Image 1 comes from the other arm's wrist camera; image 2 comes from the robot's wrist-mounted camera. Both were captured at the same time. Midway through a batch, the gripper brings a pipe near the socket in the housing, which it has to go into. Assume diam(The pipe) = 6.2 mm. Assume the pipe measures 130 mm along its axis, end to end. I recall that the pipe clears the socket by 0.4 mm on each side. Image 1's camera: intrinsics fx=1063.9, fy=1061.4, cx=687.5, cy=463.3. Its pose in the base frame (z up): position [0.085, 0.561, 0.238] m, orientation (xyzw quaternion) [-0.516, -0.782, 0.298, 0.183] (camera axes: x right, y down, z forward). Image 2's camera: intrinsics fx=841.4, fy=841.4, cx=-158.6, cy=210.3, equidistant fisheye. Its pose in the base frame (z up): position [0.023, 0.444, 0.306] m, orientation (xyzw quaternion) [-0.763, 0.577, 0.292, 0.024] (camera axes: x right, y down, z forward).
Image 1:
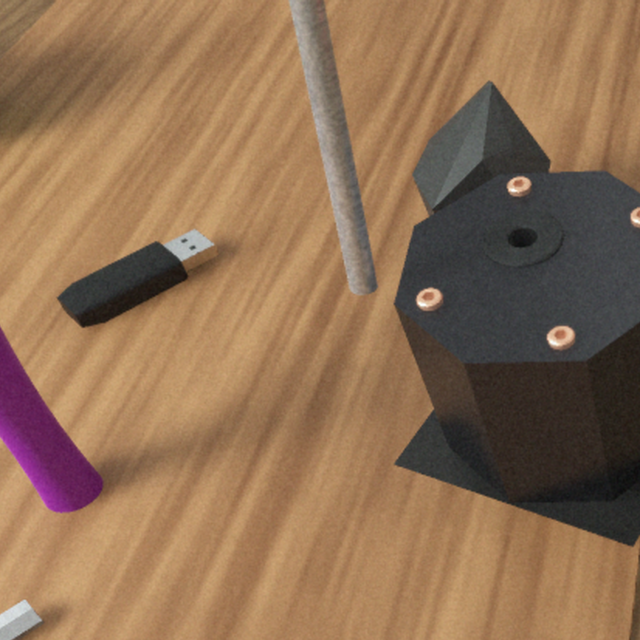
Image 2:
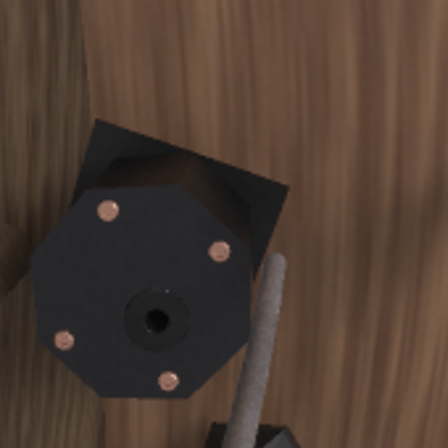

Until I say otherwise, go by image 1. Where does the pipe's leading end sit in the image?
(363, 287)
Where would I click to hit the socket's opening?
(522, 236)
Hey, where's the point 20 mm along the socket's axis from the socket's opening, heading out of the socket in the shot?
(506, 166)
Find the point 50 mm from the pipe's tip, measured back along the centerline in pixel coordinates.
(321, 74)
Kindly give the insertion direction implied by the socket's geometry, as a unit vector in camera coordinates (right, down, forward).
[0.05, 0.60, 0.80]
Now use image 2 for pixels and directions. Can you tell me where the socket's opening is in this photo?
(156, 321)
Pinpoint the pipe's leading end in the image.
(275, 263)
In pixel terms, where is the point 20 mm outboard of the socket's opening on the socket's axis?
(147, 348)
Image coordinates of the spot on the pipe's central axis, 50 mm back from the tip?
(256, 361)
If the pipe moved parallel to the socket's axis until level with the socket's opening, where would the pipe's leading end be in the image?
(275, 262)
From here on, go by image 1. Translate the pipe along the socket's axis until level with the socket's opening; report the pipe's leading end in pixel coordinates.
(364, 289)
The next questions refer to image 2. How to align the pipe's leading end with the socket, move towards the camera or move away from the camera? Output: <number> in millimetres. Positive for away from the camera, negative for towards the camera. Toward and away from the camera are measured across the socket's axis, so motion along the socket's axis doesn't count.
22.5
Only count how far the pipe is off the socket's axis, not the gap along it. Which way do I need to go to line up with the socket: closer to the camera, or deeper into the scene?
Deeper into the scene.
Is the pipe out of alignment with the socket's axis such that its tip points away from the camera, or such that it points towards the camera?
Towards
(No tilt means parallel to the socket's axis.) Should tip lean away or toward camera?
away
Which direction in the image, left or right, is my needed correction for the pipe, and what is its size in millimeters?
Left, 31.0 mm
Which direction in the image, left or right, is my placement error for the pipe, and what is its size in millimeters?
Right, 31.0 mm
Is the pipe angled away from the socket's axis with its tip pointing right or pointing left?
Right
